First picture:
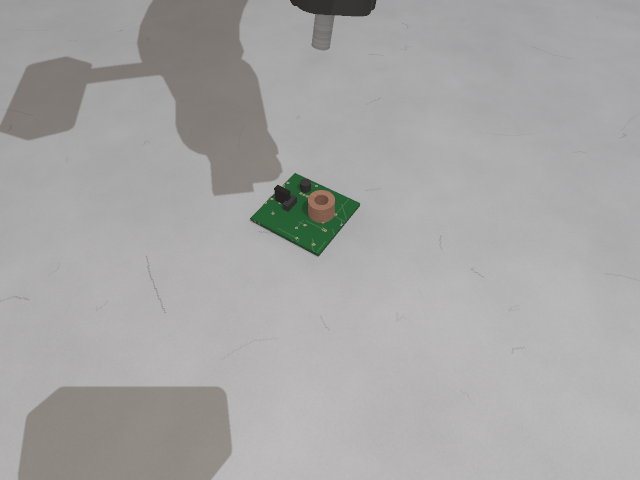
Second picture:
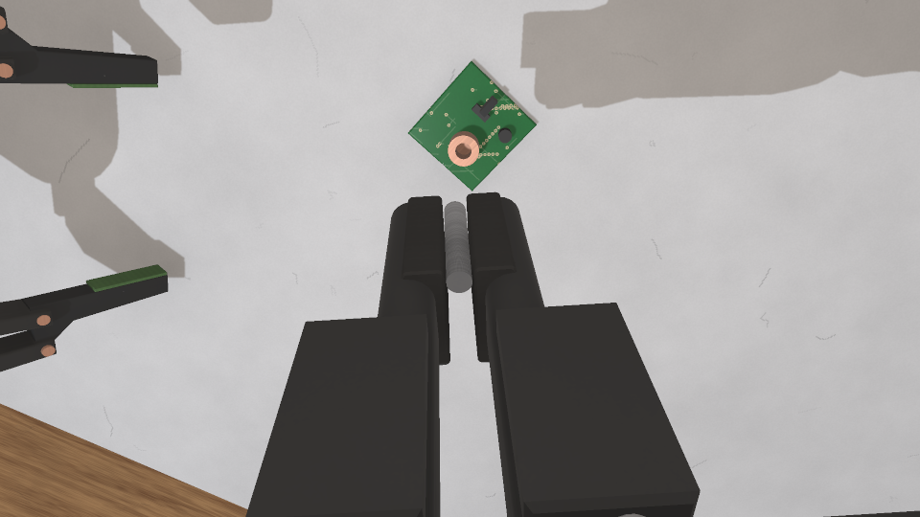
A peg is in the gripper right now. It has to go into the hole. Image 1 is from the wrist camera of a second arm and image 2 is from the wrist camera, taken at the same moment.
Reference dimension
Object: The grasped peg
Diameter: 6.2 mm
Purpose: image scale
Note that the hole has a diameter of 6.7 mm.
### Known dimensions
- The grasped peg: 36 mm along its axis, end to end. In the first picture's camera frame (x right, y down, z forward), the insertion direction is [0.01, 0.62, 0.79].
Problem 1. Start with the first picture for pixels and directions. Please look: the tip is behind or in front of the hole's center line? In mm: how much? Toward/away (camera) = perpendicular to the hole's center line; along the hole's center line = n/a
Behind, 0.1 mm
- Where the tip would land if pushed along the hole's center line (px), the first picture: (321, 199)
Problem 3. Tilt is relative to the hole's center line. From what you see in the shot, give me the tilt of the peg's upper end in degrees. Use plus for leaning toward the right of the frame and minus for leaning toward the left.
8°
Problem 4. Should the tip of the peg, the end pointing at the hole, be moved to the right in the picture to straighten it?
Yes
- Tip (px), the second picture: (454, 210)
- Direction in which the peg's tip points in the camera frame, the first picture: [-0.13, 0.69, 0.72]
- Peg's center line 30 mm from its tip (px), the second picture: (458, 267)
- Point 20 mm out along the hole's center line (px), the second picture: (461, 163)
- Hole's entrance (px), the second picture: (463, 151)
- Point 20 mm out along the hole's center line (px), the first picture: (321, 168)
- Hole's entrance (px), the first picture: (321, 199)
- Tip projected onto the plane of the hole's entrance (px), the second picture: (463, 151)
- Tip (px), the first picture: (320, 46)
